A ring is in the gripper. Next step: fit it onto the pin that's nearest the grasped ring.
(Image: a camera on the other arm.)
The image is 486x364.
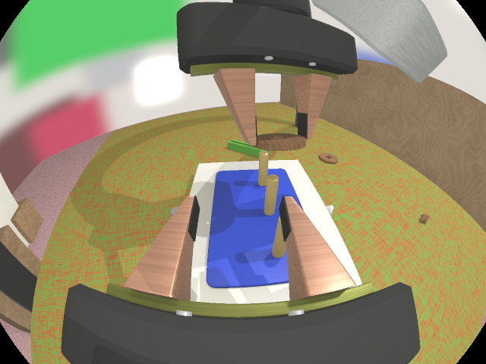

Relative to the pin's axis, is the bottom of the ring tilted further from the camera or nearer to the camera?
Nearer
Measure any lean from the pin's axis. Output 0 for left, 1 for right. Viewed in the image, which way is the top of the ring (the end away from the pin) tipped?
0
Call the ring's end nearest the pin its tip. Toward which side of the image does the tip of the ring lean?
Right
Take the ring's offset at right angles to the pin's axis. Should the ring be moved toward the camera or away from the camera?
away from the camera
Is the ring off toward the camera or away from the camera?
toward the camera
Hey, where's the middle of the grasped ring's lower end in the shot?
(279, 143)
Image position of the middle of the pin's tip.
(272, 176)
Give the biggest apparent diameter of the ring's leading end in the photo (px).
54 px
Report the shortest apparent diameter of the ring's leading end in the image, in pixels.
13 px
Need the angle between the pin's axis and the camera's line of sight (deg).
56°
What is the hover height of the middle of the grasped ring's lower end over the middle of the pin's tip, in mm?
35.5 mm
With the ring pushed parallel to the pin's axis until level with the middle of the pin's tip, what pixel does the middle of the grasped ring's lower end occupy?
(275, 179)
